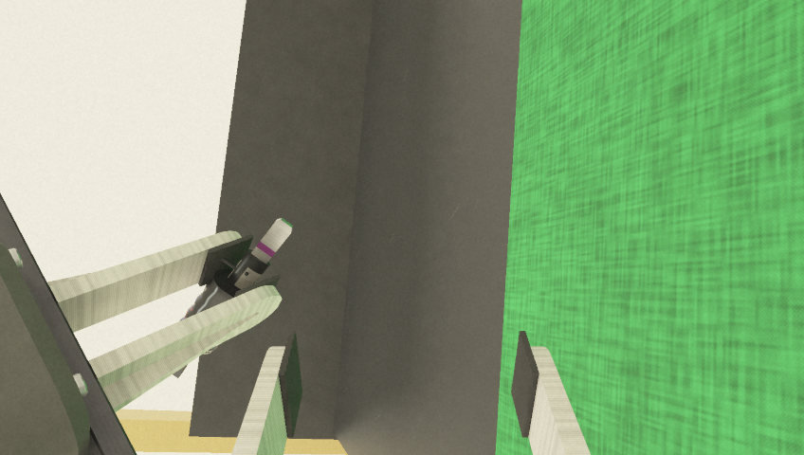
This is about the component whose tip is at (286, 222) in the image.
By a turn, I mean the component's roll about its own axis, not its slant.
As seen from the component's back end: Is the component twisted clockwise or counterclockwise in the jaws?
Clockwise
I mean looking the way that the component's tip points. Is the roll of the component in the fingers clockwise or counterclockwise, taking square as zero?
Clockwise
